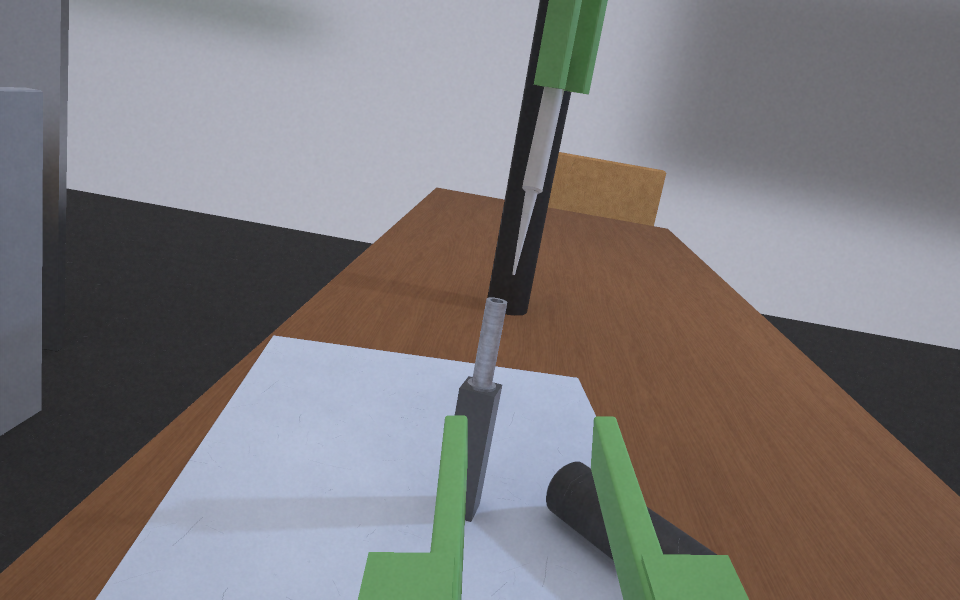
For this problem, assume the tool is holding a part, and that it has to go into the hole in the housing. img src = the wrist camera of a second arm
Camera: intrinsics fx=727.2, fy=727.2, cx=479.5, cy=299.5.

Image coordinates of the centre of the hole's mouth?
(496, 300)
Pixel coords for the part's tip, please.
(513, 274)
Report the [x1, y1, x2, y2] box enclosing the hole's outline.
[490, 298, 503, 303]
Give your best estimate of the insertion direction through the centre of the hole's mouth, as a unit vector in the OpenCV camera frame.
[-0.17, 0.95, 0.27]
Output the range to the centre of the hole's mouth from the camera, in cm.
34.1 cm
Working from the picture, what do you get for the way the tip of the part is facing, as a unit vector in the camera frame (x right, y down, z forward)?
[-0.22, 0.97, -0.09]
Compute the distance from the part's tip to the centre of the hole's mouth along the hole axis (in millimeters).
12 mm
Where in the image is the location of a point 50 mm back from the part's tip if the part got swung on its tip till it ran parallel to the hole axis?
(533, 169)
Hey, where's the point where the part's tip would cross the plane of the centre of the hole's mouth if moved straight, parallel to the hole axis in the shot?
(508, 299)
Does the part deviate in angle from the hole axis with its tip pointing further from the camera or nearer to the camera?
Nearer
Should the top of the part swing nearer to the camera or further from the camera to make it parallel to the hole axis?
Nearer
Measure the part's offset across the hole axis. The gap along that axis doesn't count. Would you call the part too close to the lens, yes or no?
No
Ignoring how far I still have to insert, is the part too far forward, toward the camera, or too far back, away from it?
It's too far back.
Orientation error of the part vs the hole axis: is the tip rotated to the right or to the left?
Left
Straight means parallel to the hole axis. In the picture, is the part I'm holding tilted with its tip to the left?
Yes
